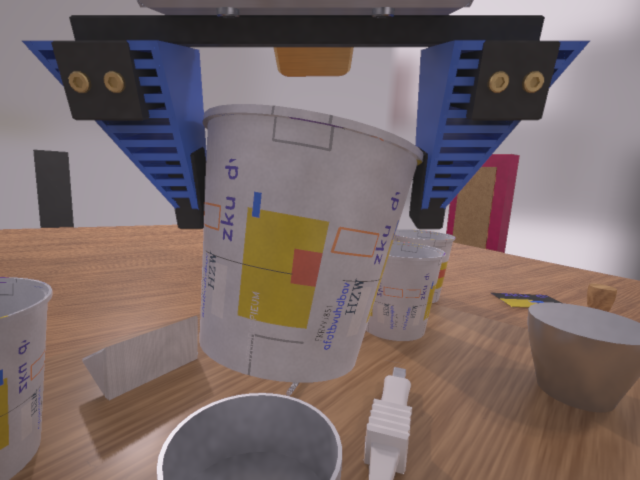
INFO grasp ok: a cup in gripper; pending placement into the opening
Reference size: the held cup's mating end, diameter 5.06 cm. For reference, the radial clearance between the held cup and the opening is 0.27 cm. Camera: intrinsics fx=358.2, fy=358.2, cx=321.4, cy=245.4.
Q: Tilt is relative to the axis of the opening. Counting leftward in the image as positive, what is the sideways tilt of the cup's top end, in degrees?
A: -8°
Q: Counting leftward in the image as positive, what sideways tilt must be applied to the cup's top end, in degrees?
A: 8°
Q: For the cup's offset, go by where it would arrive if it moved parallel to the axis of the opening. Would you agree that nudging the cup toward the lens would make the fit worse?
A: No
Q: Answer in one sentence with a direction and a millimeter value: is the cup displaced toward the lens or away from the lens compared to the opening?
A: It is displaced 4 mm away from the lens.
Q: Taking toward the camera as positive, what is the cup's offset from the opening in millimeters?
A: -4 mm
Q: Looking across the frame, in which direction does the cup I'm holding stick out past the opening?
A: To the right.
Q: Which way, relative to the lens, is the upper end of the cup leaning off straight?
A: Away from the lens
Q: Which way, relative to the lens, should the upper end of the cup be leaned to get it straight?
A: Toward the lens
